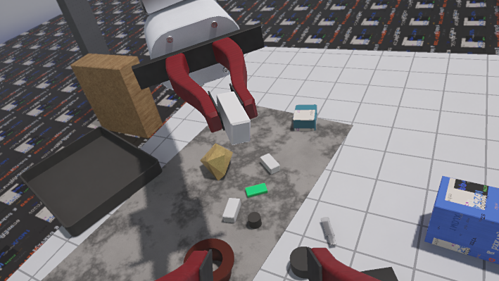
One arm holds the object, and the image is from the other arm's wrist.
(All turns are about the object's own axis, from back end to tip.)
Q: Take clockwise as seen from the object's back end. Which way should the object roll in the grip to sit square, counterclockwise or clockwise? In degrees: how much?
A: 10 degrees clockwise
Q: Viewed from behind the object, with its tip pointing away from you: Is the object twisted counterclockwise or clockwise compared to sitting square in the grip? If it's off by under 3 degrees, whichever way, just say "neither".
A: counterclockwise
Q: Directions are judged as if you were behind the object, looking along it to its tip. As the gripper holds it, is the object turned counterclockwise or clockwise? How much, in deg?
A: 10 degrees counterclockwise
